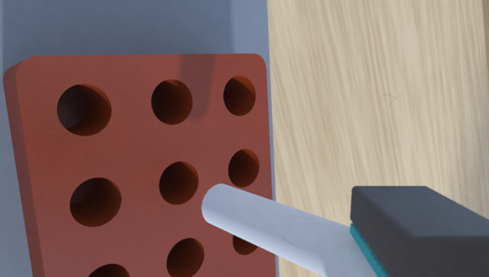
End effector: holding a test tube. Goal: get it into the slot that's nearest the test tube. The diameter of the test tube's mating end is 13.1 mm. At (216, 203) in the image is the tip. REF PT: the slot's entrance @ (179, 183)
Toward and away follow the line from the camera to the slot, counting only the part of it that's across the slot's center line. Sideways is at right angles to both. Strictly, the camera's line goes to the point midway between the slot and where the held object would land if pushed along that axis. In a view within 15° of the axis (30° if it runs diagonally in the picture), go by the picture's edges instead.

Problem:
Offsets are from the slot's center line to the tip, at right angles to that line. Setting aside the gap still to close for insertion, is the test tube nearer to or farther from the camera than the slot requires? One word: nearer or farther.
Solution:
farther
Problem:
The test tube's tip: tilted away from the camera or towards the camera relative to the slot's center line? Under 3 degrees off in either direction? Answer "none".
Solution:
Towards
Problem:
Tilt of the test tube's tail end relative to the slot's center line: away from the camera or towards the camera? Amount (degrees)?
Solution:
Away, 8 degrees
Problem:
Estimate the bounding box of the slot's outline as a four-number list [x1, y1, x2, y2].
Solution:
[158, 161, 198, 204]
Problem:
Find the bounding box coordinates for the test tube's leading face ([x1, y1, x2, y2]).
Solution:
[201, 185, 229, 221]
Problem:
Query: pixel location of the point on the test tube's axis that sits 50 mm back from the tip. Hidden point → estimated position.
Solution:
(356, 259)
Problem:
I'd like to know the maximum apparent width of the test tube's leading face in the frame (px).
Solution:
37 px
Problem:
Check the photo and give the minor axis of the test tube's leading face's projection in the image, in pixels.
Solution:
26 px
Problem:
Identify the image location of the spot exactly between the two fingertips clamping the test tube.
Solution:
(384, 265)
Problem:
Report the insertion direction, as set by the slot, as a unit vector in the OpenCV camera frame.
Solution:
[-0.60, -0.09, 0.80]
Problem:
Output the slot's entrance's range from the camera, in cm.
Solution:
13.8 cm
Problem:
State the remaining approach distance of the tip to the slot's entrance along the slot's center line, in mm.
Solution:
19.1 mm
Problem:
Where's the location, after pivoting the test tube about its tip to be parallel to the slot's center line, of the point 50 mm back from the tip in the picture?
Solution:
(340, 255)
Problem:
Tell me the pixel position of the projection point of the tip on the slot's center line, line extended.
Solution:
(207, 194)
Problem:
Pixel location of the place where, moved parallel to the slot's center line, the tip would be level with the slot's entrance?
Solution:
(187, 191)
